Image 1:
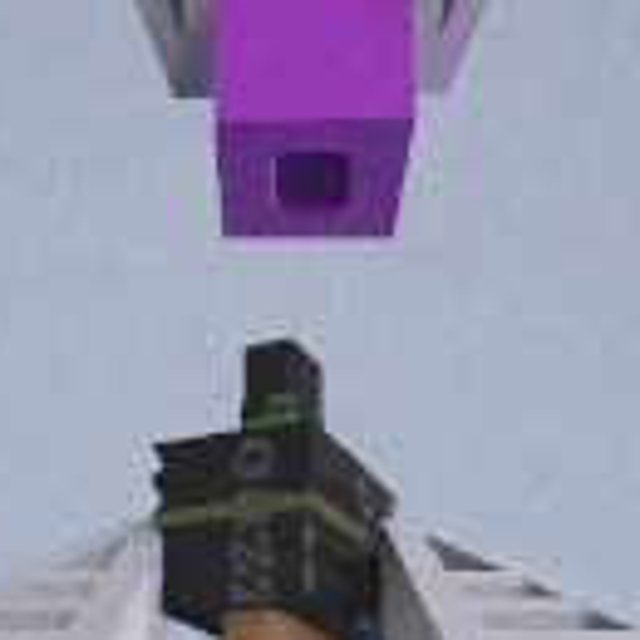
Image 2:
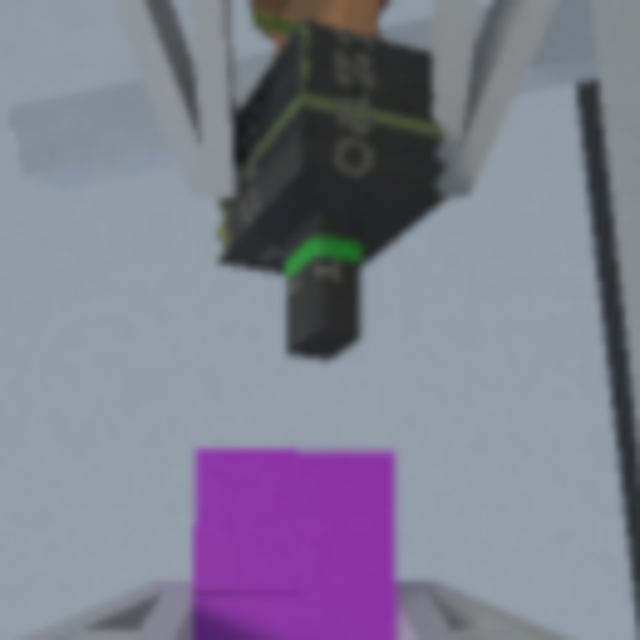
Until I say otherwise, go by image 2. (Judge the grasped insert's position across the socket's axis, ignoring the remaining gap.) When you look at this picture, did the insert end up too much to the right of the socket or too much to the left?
right
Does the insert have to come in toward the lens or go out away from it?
in
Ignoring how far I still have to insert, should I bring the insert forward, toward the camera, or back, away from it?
I should bring it forward.
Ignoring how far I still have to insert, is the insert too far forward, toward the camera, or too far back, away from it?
It's too far back.
